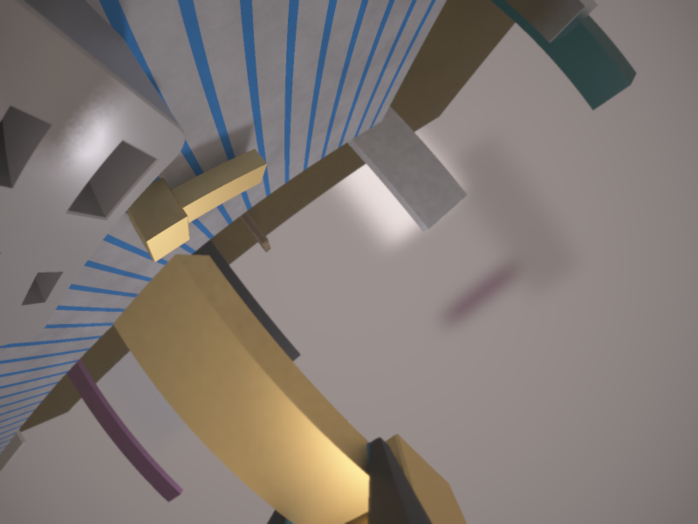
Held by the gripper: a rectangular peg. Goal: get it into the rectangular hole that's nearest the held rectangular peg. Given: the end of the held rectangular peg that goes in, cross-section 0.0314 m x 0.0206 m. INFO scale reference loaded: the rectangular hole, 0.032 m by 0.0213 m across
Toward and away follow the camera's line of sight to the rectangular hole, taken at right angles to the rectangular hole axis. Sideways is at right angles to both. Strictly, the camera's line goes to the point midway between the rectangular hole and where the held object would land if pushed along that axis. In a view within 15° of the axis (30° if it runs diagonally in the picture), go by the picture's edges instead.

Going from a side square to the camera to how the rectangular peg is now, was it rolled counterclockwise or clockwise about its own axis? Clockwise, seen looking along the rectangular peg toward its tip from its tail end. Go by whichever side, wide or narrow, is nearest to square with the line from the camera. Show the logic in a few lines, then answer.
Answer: Across its tip, its midline runs from [133, 318] to [194, 254]
Square to the camera, that would run from [121, 318] to [201, 260]
So it's rolled about 31° counterclockwise
So: counterclockwise
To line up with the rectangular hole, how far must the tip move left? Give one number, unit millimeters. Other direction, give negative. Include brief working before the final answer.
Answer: Tip at [160, 288], rectangular hole at [112, 184]
Gap along the axis ≈ 43.6 mm
Pushed straight in, it lands at [104, 186]
Its miss has a component of 8.6 px left
Scale that way ≈ 2.75 px/mm
Offset = 8.6 / 2.75 = 3.1 mm
So: -3.1
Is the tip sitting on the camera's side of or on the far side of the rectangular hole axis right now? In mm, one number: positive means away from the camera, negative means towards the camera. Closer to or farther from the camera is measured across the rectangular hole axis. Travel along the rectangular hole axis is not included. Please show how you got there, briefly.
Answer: Tip at [160, 288], rectangular hole at [112, 184]
Gap along the axis ≈ 43.6 mm
Pushed straight in, it lands at [104, 186]
Its miss has a component of 2.7 px towards the camera
Scale that way ≈ 1.67 px/mm
Offset = 2.7 / 1.67 = 1.6 mm
So: -1.6
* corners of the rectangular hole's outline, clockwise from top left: [122, 142], [157, 160], [106, 218], [67, 212]
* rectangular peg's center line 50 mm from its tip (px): [265, 420]
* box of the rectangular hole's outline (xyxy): [67, 142, 157, 218]
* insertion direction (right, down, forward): [-0.63, -0.77, 0.00]
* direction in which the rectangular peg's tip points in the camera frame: [-0.63, -0.77, 0.00]
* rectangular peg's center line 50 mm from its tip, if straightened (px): [265, 420]
